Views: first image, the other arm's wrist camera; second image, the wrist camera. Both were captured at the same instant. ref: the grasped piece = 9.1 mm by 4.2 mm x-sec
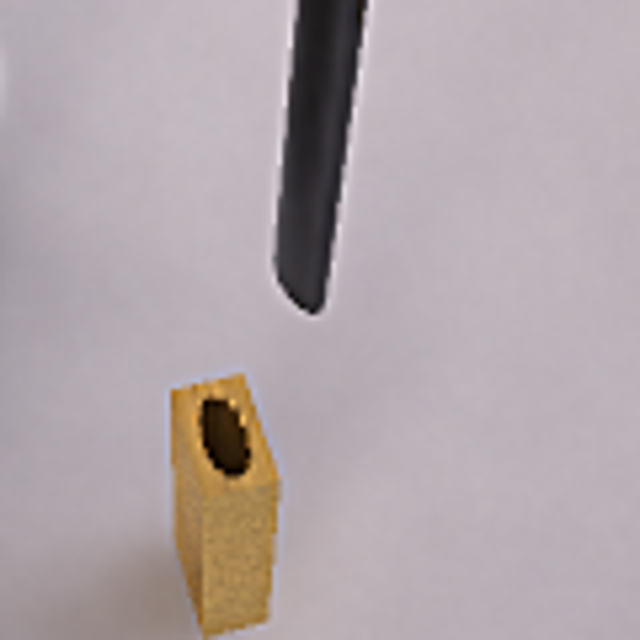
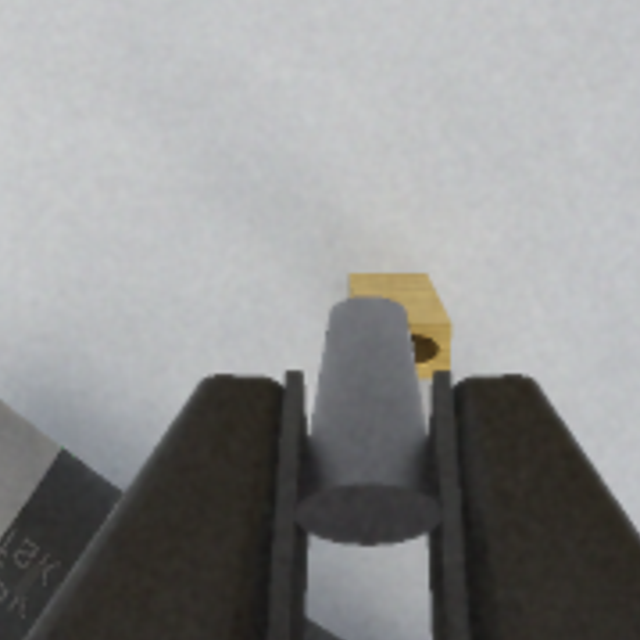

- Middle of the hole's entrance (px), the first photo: [224, 434]
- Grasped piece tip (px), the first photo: [299, 276]
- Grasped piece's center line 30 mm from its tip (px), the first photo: [327, 28]
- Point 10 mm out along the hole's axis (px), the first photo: [225, 379]
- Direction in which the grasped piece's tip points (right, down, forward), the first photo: [-0.03, 0.64, 0.77]
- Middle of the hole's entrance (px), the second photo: [403, 350]
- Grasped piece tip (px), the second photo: [368, 313]
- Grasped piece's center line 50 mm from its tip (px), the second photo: [368, 443]
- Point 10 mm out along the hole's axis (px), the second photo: [409, 371]
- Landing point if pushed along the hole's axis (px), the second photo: [362, 286]
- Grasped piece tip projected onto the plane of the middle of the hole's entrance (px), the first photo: [291, 367]
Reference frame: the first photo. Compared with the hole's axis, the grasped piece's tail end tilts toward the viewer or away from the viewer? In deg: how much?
Away, 3°
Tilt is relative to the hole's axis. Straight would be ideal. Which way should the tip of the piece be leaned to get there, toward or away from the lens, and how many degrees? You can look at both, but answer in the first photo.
Away from the lens, 3°
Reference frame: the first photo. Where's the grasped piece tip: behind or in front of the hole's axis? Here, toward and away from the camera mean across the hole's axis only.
Behind
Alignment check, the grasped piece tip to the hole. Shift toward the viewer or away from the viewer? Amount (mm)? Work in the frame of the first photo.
Toward, 8.2 mm
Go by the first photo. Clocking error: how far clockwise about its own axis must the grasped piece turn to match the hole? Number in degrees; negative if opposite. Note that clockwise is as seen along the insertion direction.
2
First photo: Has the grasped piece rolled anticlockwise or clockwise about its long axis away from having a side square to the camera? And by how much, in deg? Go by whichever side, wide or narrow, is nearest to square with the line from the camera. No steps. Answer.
Anticlockwise, 24°
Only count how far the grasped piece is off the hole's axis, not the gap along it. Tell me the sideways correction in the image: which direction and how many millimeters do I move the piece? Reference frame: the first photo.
Left, 6.3 mm
